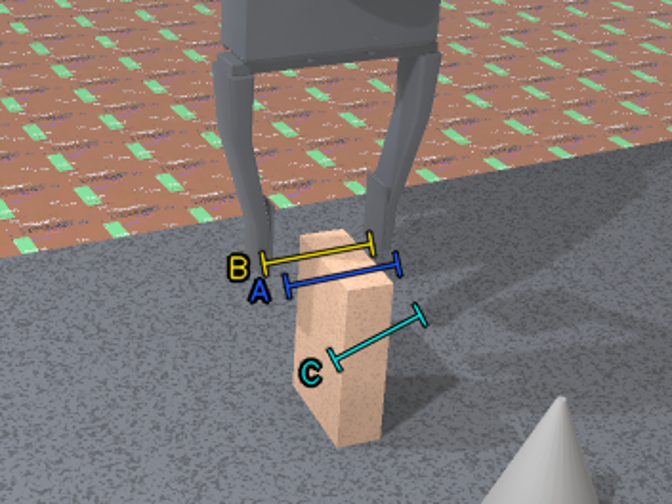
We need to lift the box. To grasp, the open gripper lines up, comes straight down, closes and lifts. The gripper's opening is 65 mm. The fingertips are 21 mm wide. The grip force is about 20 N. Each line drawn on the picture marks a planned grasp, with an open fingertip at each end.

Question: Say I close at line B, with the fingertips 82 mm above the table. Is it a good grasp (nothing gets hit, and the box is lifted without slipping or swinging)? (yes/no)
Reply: yes
